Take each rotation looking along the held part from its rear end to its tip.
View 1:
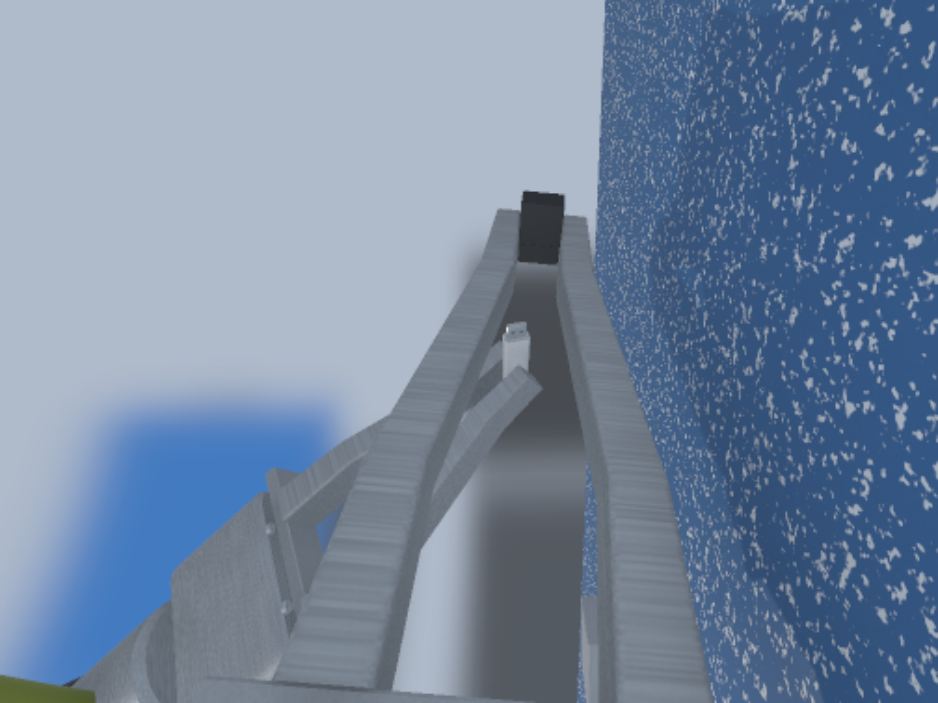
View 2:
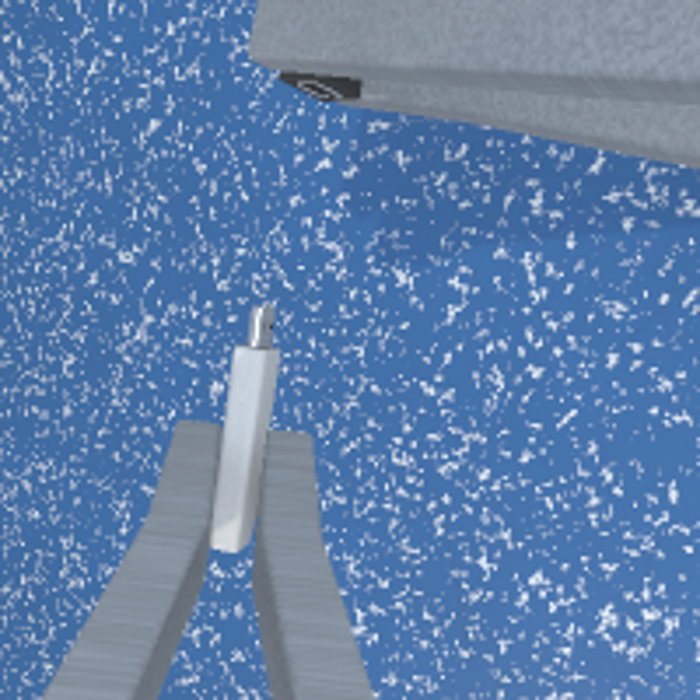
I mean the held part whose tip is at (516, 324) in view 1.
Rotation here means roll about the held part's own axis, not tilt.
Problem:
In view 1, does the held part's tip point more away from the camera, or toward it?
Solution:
Toward

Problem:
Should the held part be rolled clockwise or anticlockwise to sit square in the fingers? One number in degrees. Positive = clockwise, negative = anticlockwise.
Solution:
+17.2
